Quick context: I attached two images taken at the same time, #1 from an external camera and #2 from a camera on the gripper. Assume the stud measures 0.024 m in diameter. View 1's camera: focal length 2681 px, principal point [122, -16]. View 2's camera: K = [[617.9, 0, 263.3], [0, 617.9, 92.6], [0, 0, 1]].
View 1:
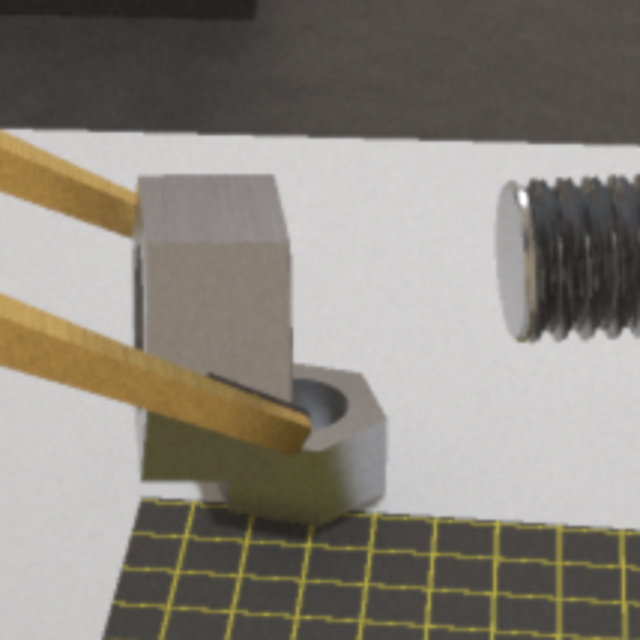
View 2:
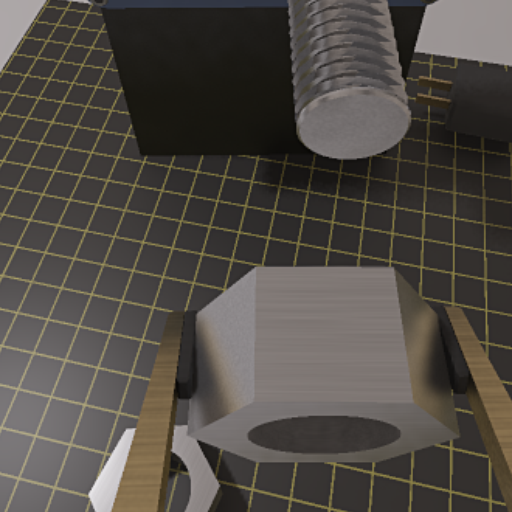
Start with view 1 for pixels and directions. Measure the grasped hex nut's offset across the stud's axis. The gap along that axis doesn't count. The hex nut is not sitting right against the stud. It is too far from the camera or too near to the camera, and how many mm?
Too far from the camera, by 14 mm.
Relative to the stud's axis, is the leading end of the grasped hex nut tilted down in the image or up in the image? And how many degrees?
down, 2°
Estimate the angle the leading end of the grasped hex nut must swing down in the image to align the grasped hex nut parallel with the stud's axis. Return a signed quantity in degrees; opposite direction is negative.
-2
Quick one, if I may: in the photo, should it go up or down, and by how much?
Up, 8 mm
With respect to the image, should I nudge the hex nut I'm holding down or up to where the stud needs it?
up
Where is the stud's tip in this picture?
[509, 261]
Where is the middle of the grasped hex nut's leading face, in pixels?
[278, 326]
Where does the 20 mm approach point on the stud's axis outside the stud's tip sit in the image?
[370, 267]
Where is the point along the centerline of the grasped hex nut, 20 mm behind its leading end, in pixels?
[141, 327]
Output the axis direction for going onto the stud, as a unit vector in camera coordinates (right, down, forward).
[1.00, -0.04, 0.05]
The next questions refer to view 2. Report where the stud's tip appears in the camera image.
[353, 129]
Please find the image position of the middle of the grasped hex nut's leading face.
[316, 312]
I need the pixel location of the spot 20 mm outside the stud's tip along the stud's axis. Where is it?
[365, 218]
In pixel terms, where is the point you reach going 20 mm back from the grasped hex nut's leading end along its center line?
[323, 433]
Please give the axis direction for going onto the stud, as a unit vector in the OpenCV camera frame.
[-0.01, -0.77, 0.64]
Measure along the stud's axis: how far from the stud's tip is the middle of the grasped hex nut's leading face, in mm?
32 mm
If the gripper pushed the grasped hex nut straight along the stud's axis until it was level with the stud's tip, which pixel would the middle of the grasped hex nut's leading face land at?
[307, 165]
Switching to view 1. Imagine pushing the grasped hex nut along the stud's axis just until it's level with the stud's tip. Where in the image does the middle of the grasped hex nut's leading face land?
[495, 315]
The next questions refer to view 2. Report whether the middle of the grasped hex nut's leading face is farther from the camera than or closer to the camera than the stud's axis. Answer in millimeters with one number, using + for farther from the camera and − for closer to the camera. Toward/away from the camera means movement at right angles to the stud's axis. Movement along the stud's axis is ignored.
12
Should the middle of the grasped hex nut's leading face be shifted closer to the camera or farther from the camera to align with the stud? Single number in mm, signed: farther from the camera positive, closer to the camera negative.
-12
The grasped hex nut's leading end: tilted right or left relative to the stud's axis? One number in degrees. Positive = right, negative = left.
1
